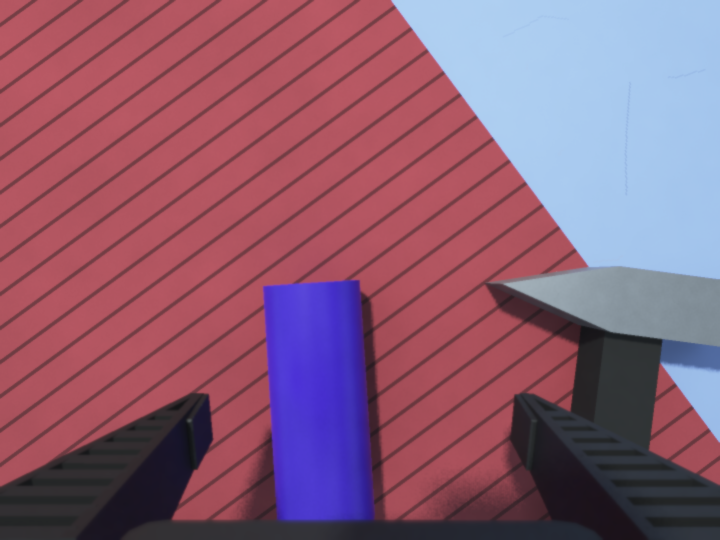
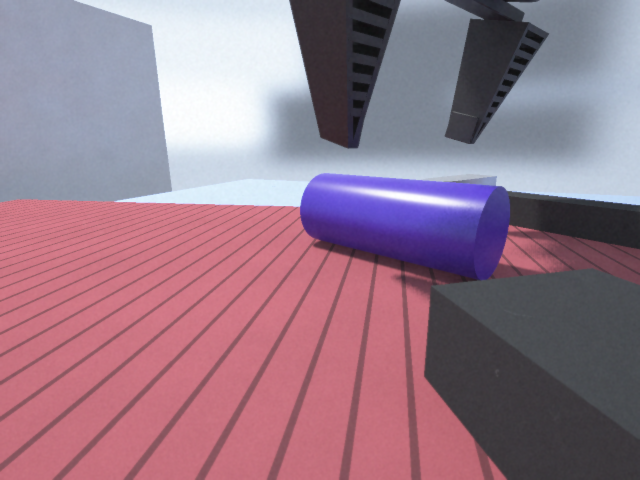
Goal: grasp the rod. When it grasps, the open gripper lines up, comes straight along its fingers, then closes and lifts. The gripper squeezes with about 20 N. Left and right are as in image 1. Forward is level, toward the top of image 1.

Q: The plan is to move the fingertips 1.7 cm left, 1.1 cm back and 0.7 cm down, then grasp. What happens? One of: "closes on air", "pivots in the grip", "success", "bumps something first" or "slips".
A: closes on air
